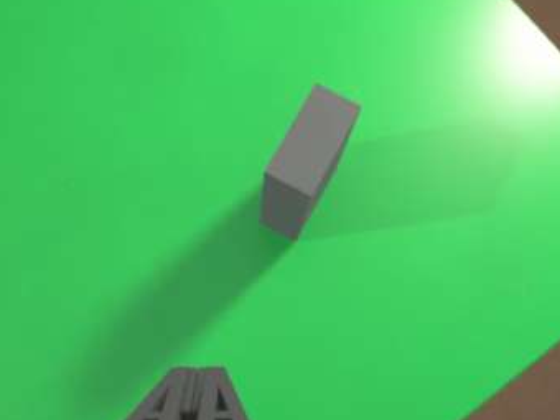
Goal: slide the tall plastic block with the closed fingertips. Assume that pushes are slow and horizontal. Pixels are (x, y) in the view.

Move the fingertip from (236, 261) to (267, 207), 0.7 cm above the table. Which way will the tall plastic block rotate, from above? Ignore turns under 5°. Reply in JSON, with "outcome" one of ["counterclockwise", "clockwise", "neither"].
{"outcome": "clockwise"}
